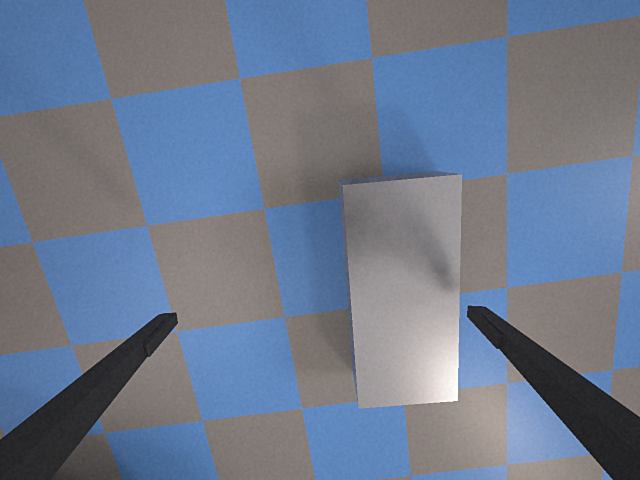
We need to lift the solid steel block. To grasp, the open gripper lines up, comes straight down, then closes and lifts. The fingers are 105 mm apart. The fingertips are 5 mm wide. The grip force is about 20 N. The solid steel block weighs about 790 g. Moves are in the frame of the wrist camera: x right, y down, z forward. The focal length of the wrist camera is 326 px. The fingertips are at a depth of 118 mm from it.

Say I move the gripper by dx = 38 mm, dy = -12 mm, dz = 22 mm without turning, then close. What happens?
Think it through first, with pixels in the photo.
Open fingertips: [288, 276] and [532, 270]
Their height above the table: 11 mm
Way in: clear.
The fingers overlap it by 14 mm from their tips.
Width at the pads: 42 mm
Once gripped, the pads press on it head-on.
Weight: about 790 g
Center of mass: [398, 290], 7 mm horizontally from the middle of where it's gripped
The pads can hold that.
Answer: It's held firmly, and lifts cleanly.

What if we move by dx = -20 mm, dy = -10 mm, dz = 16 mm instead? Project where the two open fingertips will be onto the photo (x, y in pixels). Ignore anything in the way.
[146, 283] and [401, 277]

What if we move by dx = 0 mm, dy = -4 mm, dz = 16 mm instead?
[194, 297] and [449, 291]

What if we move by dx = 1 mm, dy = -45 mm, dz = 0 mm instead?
[181, 192] and [470, 185]
